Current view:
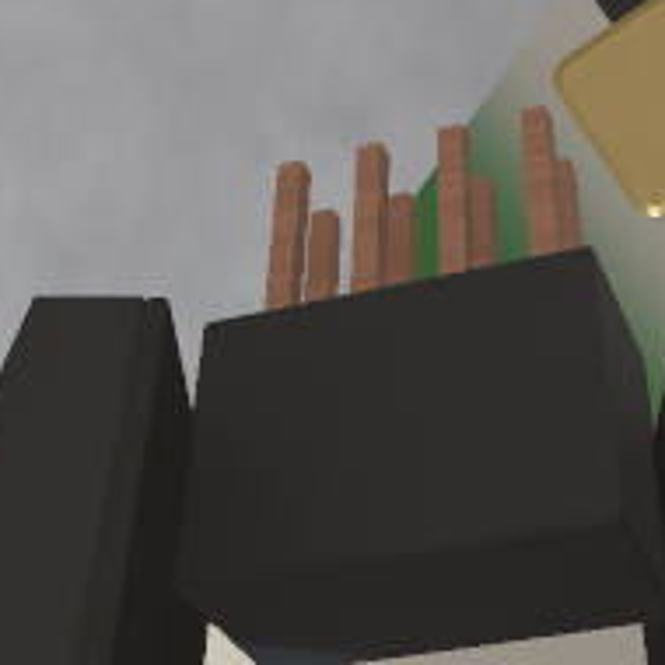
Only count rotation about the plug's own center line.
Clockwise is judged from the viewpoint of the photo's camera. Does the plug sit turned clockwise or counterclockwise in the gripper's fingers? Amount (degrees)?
19° counterclockwise
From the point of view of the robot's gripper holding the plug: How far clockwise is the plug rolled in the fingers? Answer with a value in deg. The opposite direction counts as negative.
-19
